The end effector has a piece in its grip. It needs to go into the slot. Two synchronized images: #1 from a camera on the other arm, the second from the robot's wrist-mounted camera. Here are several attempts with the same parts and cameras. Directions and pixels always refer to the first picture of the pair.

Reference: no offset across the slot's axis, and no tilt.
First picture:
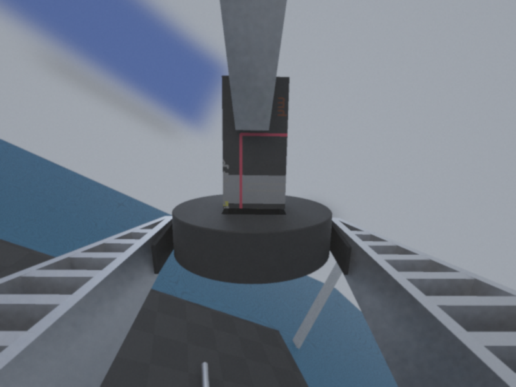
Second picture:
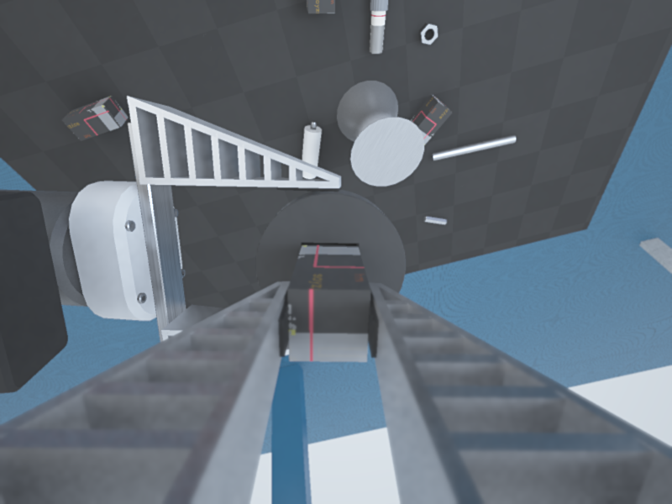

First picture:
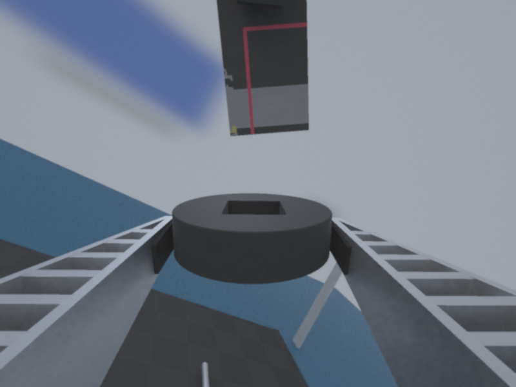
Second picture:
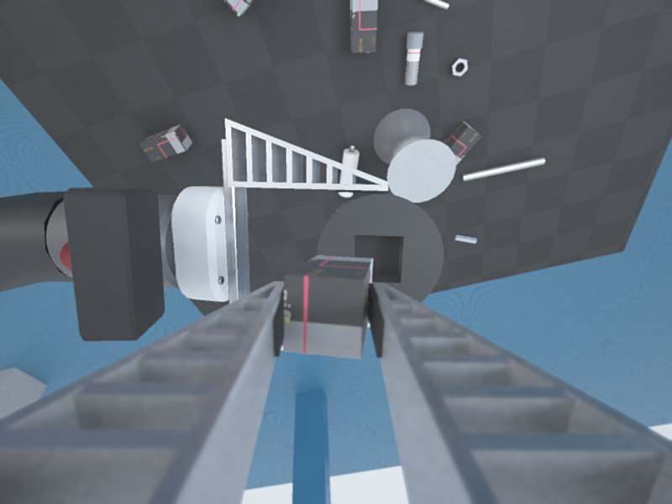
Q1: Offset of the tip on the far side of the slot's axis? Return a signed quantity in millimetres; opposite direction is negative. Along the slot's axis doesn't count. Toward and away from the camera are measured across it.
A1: -16.1
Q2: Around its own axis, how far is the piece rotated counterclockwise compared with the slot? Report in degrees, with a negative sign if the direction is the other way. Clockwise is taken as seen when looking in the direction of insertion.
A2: 0
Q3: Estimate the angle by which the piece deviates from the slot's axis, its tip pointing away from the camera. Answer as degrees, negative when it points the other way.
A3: +6
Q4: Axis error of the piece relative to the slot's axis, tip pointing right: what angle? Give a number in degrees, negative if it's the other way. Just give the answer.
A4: +5

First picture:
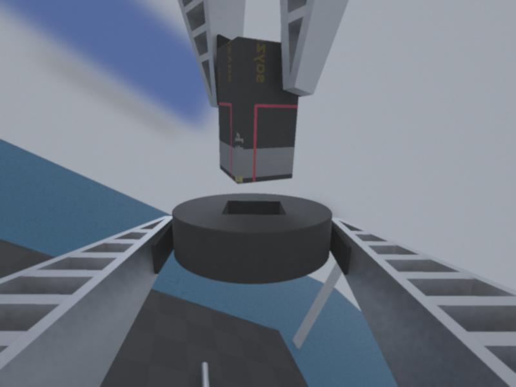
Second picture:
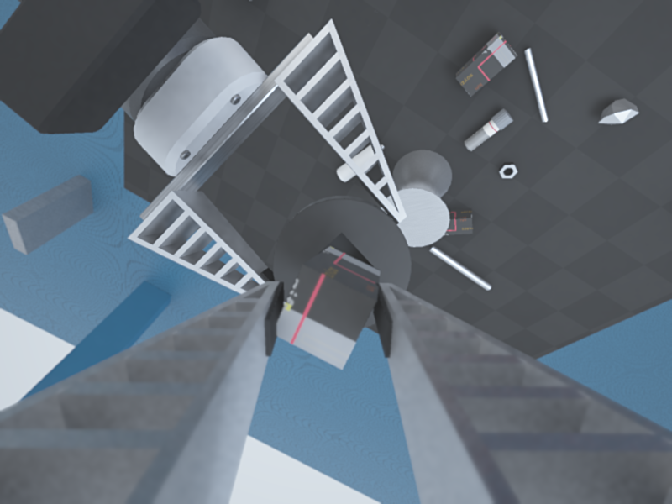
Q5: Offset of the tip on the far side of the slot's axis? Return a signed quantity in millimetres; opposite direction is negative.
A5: +2.5
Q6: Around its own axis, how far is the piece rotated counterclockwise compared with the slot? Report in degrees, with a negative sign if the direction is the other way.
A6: +23
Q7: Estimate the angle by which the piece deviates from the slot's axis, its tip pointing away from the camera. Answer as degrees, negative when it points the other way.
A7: +10
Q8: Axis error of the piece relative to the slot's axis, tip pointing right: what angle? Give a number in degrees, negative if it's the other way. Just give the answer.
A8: -1
